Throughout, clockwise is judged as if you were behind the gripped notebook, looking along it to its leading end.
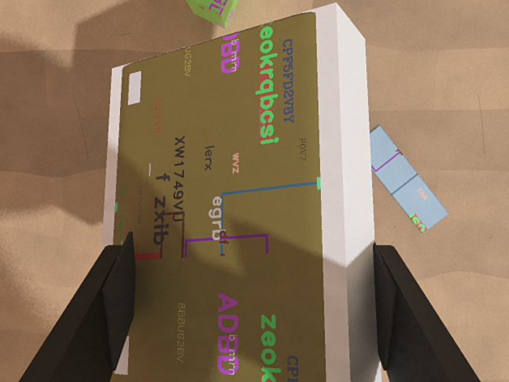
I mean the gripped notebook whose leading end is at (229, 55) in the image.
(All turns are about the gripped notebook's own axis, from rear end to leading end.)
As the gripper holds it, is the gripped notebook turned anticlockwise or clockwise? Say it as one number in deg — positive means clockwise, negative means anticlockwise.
-30
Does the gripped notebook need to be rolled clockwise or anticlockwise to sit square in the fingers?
Clockwise
